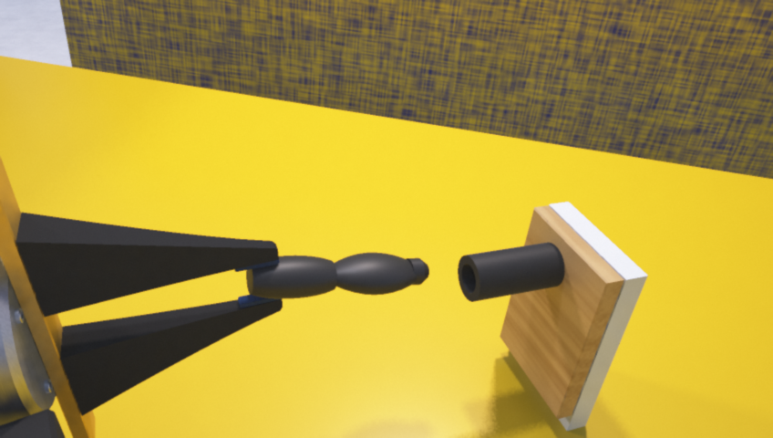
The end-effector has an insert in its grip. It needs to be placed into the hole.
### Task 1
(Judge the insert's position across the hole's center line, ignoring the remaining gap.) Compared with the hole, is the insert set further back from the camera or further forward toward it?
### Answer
Further forward
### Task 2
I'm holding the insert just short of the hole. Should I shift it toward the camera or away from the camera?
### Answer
I should shift it away from the camera.
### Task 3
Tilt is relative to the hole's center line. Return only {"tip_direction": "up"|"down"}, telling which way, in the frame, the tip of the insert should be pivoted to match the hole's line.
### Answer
{"tip_direction": "up"}
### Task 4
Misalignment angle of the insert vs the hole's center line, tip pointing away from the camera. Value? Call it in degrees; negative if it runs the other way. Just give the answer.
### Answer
5
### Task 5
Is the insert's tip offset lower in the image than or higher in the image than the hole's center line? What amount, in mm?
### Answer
6.3 mm higher
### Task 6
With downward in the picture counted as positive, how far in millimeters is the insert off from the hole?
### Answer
-6.3 mm
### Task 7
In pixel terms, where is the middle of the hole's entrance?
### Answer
[468, 278]
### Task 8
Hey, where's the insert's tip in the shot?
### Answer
[425, 271]
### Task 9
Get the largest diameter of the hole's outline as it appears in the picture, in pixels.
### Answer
30
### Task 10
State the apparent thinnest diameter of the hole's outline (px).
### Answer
13
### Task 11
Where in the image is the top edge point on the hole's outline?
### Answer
[465, 263]
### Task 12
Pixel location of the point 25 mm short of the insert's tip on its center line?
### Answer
[373, 273]
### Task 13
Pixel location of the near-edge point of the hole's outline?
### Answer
[475, 277]
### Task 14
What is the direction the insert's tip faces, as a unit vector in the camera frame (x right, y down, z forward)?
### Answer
[0.92, 0.00, 0.40]
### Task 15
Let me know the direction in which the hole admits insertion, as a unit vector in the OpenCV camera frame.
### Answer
[0.94, -0.12, 0.33]
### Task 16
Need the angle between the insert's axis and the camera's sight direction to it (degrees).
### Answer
62
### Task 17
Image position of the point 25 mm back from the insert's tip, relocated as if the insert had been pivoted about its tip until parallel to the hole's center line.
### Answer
[371, 279]
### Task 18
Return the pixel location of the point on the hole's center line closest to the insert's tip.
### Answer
[426, 285]
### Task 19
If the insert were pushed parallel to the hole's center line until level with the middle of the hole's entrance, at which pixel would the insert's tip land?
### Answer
[467, 264]
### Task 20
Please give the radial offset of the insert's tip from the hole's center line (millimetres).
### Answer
6.5
